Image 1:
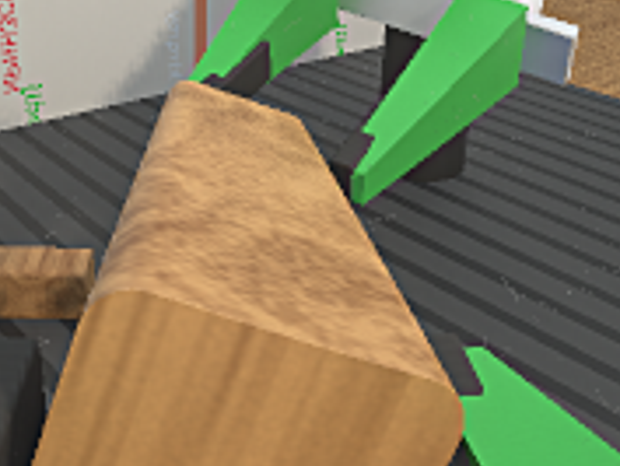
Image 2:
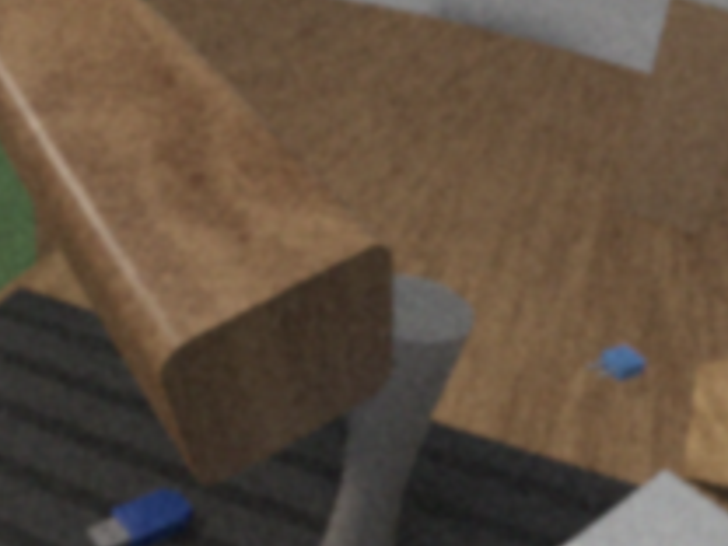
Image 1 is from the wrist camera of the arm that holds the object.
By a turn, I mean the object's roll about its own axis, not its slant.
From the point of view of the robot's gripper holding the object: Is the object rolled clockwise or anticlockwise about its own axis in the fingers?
clockwise

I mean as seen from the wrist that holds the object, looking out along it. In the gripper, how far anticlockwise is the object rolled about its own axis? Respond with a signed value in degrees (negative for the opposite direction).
-19.7

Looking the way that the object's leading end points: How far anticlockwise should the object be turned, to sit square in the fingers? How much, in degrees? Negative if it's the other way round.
19.7

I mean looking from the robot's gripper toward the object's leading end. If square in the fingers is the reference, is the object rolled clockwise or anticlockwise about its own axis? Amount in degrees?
19.7° clockwise

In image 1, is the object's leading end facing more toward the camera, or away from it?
away
